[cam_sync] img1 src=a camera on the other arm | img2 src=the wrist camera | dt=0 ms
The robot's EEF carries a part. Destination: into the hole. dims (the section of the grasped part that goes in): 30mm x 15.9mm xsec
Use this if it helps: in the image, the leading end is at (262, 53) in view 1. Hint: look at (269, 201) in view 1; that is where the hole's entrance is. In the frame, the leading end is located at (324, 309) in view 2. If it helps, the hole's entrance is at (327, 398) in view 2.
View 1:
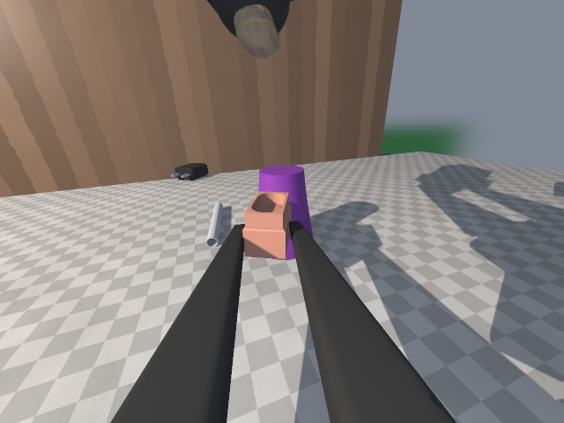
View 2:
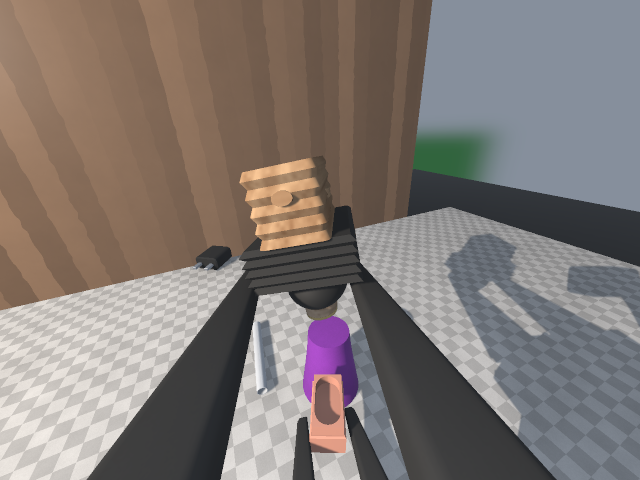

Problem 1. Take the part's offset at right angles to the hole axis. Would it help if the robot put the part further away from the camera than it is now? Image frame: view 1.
No
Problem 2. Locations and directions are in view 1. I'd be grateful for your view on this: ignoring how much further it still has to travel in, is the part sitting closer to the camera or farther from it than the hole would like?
farther
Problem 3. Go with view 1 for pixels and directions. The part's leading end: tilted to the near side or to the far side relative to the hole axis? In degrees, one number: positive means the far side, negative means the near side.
-8
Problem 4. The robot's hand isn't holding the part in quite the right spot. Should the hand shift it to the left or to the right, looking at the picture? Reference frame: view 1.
It should shift it to the right.
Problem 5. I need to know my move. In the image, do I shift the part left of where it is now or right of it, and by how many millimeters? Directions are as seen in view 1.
Right of it, 0.9 mm
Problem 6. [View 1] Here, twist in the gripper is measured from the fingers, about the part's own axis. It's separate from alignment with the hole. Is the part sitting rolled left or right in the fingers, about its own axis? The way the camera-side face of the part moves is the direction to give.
Left
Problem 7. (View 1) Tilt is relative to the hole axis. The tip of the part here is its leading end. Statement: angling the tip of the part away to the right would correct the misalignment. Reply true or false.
false
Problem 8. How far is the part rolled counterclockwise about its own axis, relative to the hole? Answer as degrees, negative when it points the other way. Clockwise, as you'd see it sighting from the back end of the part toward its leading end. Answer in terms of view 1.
-3
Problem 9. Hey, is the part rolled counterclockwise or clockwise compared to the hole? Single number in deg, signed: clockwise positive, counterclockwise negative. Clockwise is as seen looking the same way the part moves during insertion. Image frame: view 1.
+3
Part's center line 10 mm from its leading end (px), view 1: (257, 27)
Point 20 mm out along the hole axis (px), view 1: (268, 166)
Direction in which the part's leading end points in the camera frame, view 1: [0.18, 0.95, 0.27]
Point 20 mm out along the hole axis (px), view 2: (327, 378)
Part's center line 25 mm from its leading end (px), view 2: (315, 268)
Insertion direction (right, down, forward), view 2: [0.01, 0.90, 0.43]
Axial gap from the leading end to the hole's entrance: 70.5 mm
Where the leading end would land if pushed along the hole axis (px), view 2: (325, 391)
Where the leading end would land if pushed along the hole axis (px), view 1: (267, 198)
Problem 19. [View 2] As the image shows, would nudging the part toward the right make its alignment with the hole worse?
No
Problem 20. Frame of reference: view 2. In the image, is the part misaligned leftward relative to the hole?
Yes
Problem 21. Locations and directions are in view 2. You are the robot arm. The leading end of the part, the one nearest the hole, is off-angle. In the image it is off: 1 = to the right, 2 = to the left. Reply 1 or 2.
1
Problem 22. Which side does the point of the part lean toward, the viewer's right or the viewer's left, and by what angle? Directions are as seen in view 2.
The viewer's right, 11°
